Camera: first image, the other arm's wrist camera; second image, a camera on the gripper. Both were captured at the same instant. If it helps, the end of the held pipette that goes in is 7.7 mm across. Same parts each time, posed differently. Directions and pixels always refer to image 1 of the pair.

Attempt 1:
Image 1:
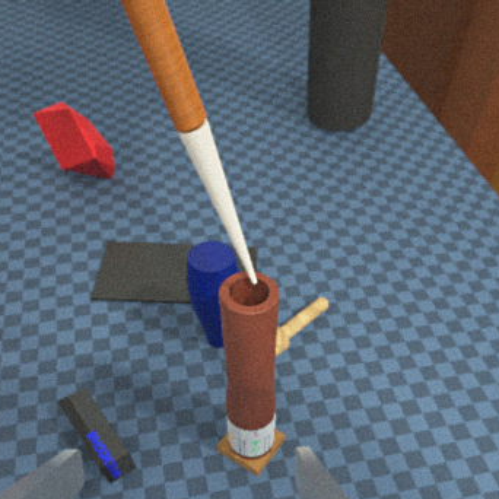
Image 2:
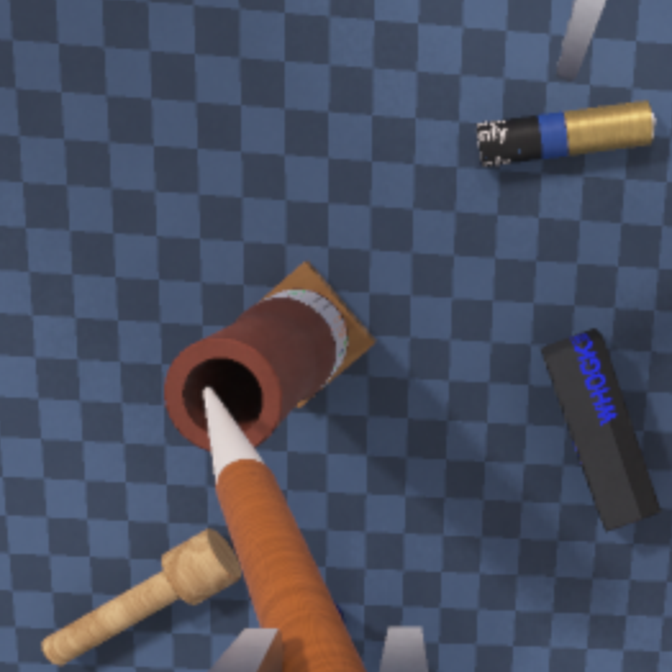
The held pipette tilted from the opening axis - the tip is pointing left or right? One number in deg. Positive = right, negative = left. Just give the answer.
18

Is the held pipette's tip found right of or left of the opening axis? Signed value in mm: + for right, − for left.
2

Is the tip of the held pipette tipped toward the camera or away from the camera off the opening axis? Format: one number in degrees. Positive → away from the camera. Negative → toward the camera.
-3

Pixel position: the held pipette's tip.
(254, 282)

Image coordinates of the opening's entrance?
(249, 291)

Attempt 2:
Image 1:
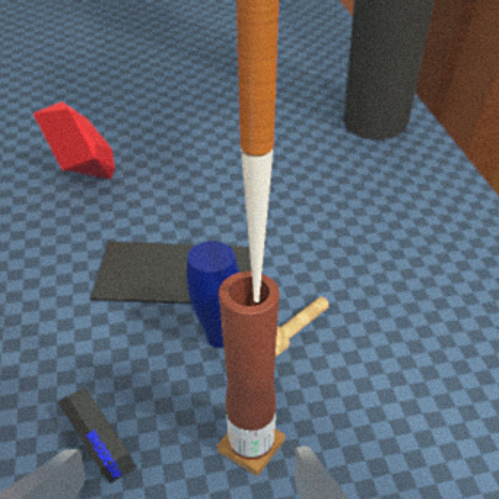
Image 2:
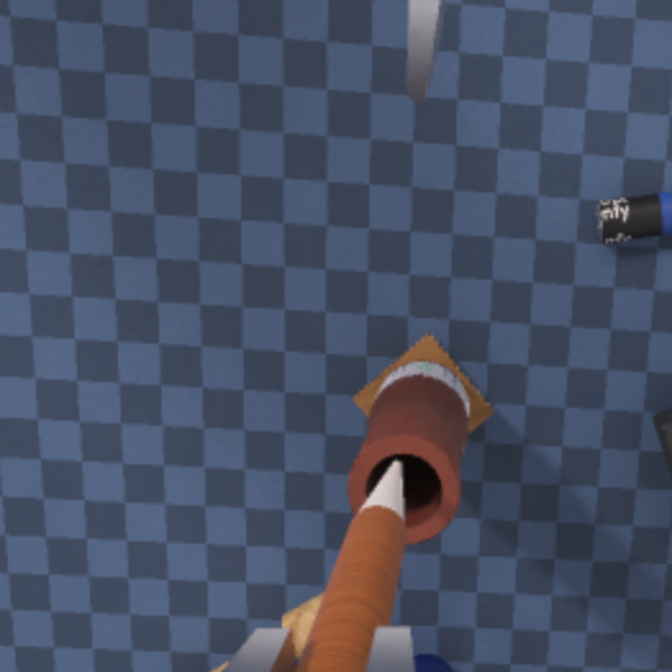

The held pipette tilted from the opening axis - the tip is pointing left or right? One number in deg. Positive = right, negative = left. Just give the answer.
0

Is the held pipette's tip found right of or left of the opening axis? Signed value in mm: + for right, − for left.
2

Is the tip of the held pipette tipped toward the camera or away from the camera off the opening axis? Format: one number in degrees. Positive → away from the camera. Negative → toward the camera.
0

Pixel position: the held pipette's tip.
(256, 300)

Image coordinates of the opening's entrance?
(249, 291)

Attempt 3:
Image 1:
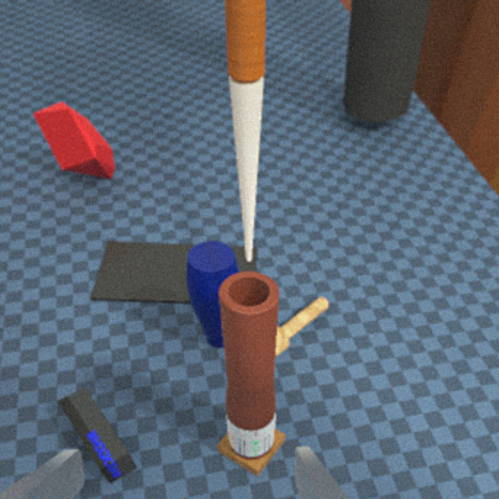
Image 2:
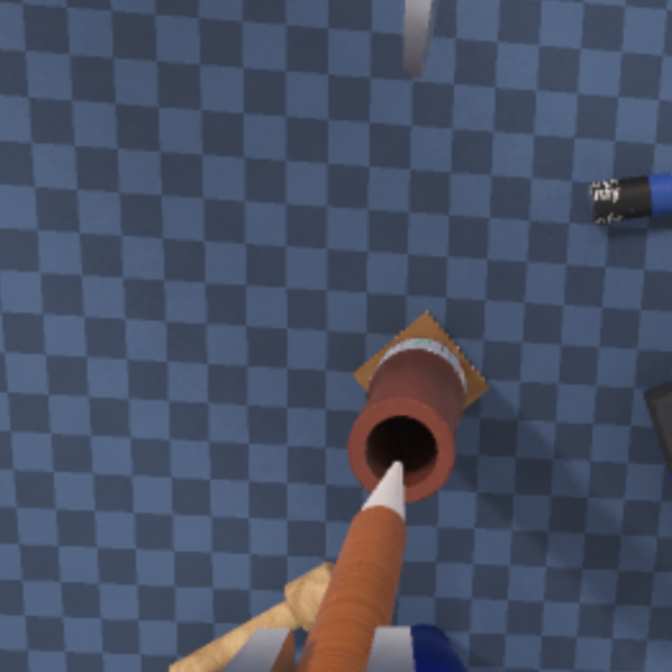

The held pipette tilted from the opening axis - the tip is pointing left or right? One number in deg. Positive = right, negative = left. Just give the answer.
0

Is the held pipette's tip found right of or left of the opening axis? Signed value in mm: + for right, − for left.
0

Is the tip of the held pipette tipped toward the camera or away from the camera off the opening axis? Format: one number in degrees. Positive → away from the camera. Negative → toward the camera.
0

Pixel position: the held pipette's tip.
(248, 259)

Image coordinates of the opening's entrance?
(249, 291)

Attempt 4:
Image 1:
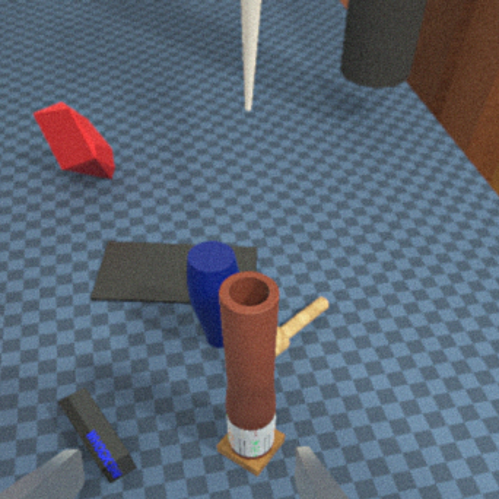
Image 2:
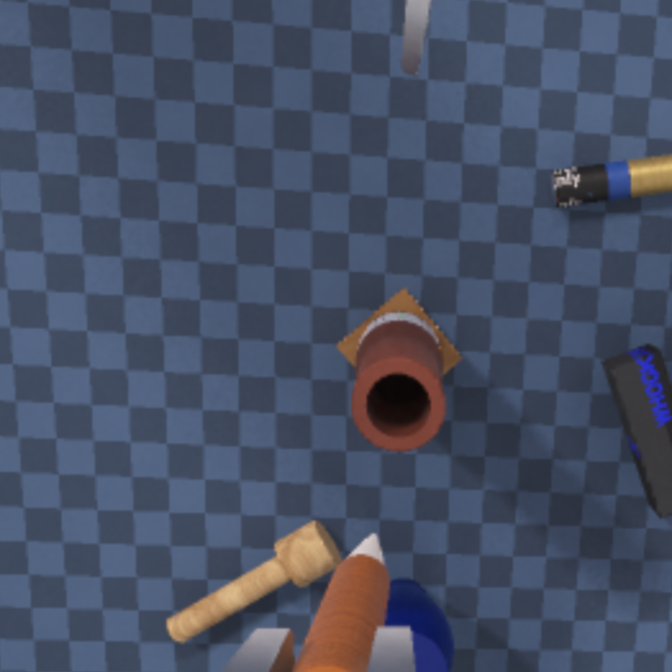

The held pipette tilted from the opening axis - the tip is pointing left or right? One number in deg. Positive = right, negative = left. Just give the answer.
-2

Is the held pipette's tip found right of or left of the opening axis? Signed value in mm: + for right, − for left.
0

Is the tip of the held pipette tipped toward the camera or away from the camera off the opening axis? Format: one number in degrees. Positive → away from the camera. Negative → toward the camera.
7

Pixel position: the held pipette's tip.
(248, 108)

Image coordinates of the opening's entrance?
(249, 291)

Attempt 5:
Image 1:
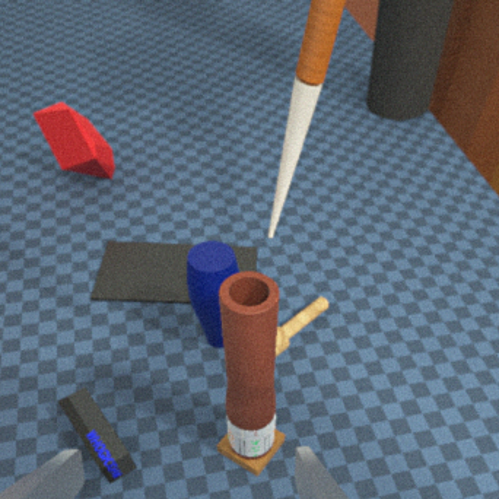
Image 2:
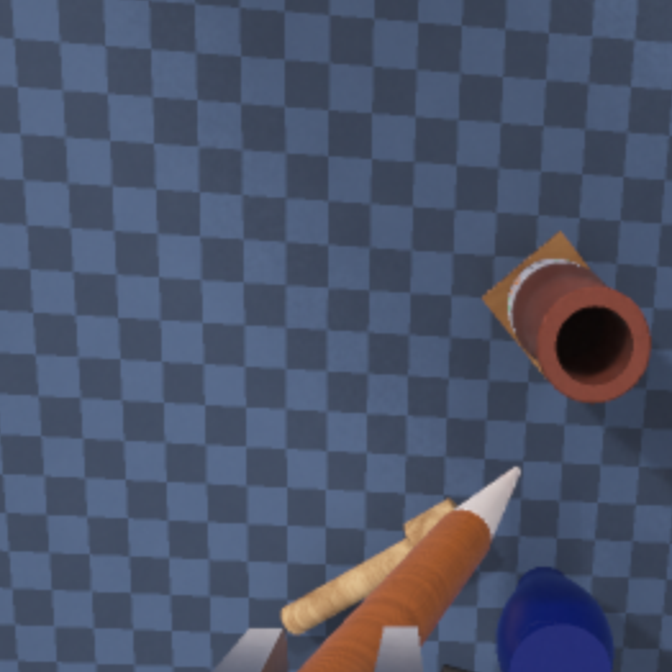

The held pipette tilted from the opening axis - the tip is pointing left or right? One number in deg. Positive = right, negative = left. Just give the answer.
-11

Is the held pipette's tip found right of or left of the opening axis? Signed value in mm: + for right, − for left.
7

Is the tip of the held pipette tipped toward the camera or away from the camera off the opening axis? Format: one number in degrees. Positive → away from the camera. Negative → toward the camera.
-3

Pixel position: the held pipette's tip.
(270, 236)

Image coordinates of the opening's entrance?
(249, 291)

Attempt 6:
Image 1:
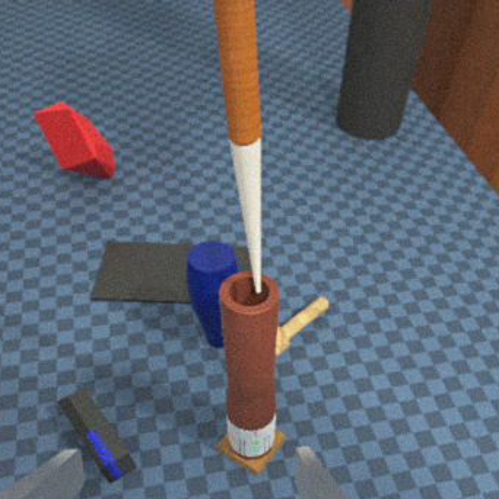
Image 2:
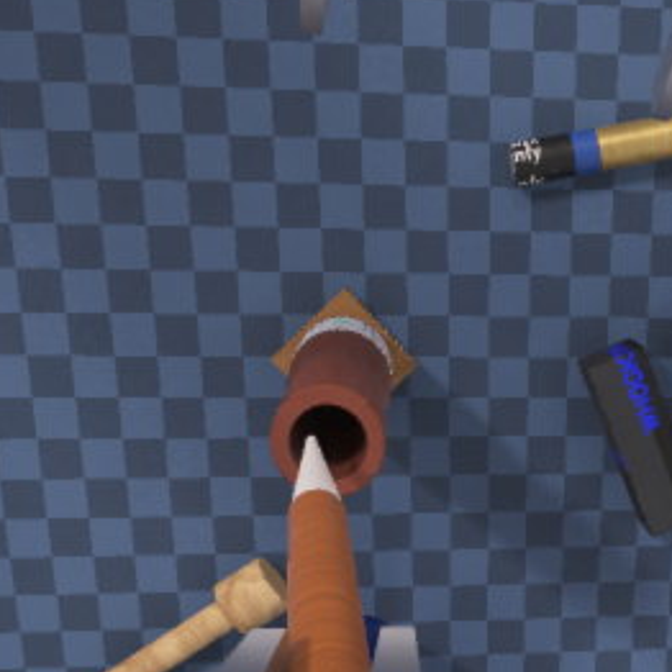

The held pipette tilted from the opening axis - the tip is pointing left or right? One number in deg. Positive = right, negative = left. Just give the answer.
4

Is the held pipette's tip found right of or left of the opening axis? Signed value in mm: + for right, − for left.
3

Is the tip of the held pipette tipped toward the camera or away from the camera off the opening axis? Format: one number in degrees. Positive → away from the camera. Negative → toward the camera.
0

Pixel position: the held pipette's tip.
(258, 290)

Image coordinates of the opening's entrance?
(249, 291)
